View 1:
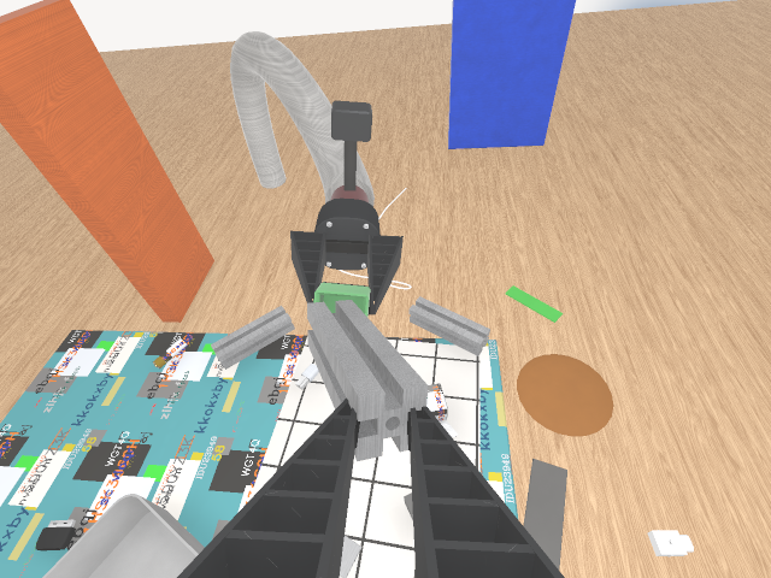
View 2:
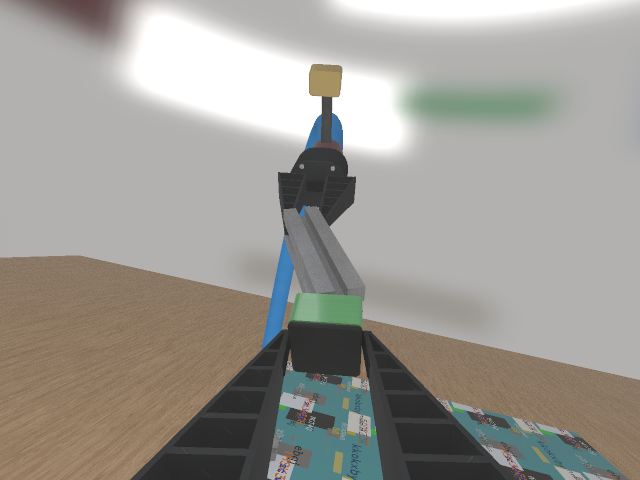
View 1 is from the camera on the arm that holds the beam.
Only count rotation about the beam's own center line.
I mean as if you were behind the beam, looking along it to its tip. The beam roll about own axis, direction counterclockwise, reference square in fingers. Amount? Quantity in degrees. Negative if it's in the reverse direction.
0
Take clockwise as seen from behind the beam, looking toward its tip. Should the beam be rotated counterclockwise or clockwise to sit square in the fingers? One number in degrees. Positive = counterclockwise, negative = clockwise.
0
